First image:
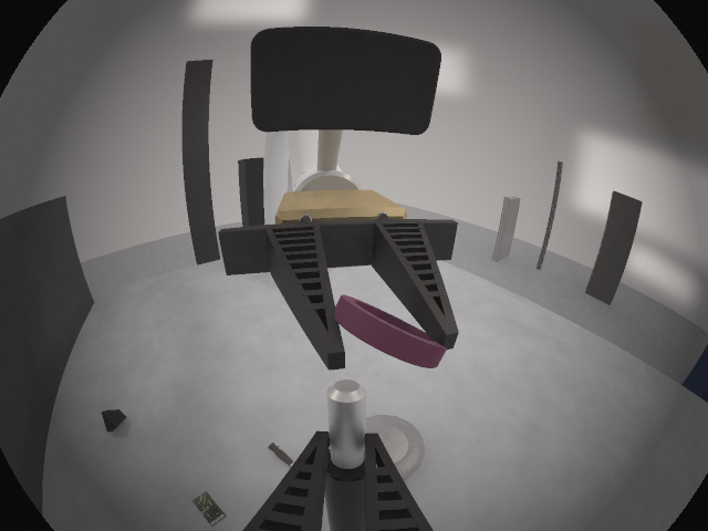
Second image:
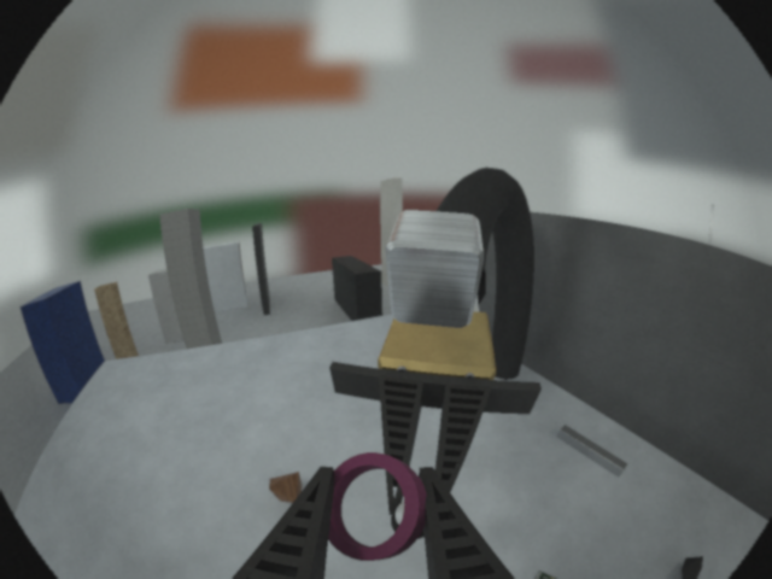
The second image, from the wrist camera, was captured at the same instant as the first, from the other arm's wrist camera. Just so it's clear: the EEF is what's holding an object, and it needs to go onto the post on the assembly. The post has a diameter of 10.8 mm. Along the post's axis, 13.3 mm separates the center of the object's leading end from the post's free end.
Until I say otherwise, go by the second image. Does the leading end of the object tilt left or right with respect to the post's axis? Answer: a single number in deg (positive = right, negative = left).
26
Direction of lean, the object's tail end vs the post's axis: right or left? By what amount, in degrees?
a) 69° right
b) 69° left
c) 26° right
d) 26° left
d
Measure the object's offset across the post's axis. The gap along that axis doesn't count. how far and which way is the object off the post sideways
10 mm left
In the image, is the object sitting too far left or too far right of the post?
Left
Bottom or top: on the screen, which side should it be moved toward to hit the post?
bottom
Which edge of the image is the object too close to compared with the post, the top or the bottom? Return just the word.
top
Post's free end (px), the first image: [346, 385]
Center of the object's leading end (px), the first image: [385, 339]
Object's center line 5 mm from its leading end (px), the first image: [394, 322]
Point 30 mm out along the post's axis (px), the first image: [346, 274]
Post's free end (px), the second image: [413, 514]
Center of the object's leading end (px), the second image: [375, 507]
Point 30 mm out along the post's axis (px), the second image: [413, 502]
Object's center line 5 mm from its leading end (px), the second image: [364, 505]
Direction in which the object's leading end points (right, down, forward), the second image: [0.50, 0.66, 0.56]
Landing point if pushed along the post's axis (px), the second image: [380, 512]
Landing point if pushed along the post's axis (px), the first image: [383, 383]
